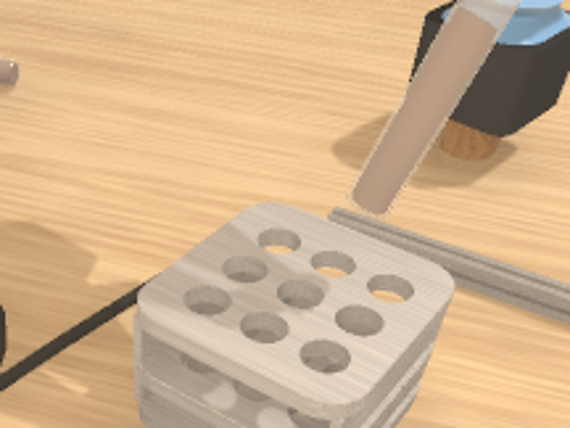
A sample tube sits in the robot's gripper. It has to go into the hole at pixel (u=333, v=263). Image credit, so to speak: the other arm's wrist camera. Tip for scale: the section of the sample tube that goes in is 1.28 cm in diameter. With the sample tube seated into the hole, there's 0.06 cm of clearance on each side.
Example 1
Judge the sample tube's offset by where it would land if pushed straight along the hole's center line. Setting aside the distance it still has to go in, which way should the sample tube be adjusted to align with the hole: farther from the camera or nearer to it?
Farther

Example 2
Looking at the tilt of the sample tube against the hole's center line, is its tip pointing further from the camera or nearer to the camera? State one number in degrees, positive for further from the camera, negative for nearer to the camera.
-10

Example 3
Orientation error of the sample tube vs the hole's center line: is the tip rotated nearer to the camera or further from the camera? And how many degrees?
Nearer, 10°

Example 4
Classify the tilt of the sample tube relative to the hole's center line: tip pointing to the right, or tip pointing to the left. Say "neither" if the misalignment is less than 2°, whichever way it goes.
Left

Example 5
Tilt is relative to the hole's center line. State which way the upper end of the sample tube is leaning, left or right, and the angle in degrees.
Right, 18 degrees

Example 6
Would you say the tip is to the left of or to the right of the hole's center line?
Right

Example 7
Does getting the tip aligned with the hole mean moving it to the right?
No

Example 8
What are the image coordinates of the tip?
[365, 207]

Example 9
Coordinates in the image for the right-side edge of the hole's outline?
[355, 267]

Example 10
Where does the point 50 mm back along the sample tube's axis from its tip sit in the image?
[479, 16]

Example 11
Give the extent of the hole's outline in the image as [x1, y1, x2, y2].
[310, 250, 355, 277]

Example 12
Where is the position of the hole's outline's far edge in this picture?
[336, 251]

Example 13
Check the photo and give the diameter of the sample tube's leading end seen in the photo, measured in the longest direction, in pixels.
41 px

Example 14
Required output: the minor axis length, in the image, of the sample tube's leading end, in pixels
14 px

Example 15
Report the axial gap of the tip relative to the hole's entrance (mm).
22.9 mm

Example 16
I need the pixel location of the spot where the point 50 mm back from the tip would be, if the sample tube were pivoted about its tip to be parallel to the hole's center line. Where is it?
[413, 4]

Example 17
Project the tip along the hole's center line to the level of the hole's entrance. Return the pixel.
[349, 277]

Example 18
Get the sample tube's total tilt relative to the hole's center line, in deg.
21°
